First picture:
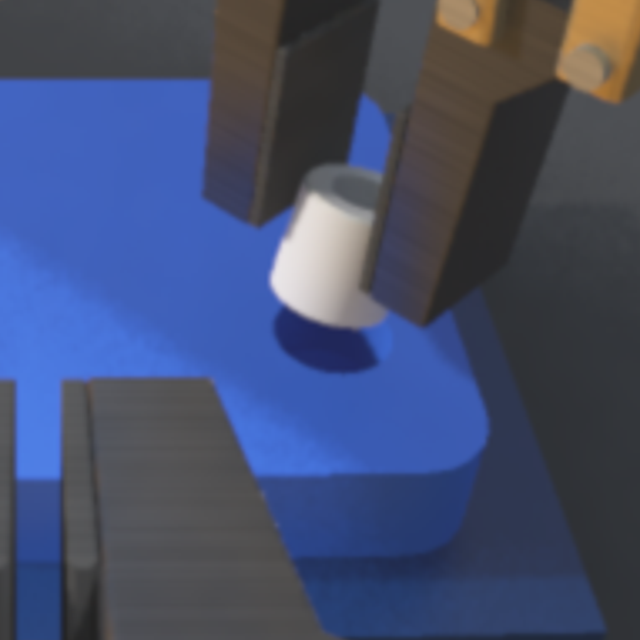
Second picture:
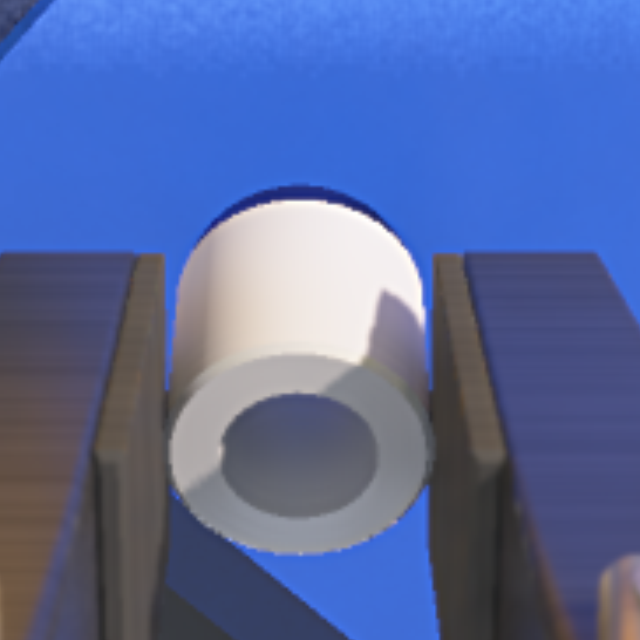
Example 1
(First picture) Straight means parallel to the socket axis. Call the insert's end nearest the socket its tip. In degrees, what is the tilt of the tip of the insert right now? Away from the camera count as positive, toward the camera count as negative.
-11.8°

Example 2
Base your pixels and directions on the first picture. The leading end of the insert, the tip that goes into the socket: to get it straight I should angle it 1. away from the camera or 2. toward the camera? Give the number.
1

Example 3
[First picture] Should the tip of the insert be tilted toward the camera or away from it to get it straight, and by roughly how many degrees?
Away from the camera, 11.8°

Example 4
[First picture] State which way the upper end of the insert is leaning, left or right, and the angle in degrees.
Right, 7.0 degrees

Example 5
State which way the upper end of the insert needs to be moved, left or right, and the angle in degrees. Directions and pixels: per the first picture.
Left, 7.0 degrees

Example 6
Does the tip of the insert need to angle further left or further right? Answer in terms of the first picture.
Further right

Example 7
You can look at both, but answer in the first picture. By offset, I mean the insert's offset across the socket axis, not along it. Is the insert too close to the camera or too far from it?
Too close

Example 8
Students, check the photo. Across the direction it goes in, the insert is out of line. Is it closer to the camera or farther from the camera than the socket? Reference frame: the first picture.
Closer

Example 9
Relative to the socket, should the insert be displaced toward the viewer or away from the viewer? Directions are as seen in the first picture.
Away from the viewer

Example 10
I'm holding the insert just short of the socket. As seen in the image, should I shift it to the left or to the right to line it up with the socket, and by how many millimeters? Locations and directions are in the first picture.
To the right, 1.4 mm

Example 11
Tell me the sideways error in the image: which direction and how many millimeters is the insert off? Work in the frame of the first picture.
Left, 1.4 mm

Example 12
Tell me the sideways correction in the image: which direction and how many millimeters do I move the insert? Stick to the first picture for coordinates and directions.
Right, 1.4 mm
